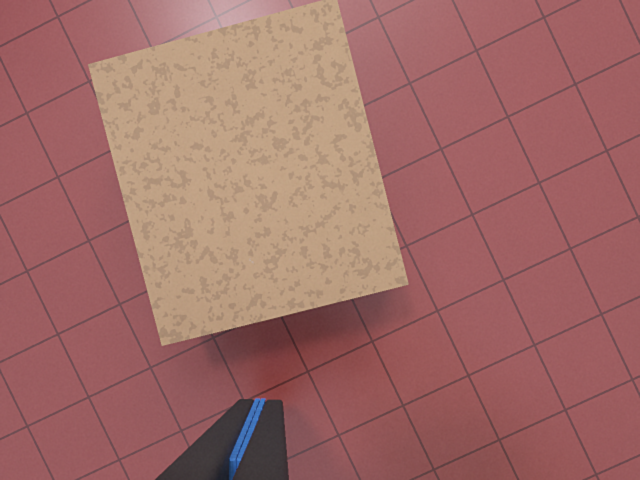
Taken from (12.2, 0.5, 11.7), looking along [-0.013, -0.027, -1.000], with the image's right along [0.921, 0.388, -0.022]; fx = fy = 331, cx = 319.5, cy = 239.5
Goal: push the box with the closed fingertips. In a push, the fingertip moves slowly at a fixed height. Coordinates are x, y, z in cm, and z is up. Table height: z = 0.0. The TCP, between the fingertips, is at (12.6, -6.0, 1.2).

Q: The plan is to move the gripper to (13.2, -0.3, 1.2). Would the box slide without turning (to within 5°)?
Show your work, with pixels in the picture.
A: The push goes from (260, 422) to (345, 266).
In the picture, it goes mostly up.
The center of mass is at (256, 180).
The push's line passes right of the center of mass.
Pushing up, right of the center of mass, turns it counterclockwise.
Answer: No

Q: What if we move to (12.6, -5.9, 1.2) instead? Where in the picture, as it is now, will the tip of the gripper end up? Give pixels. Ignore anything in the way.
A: (261, 419)

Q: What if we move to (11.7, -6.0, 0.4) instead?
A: (240, 397)

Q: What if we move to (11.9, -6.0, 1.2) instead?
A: (240, 413)

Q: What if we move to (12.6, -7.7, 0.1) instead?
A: (248, 446)
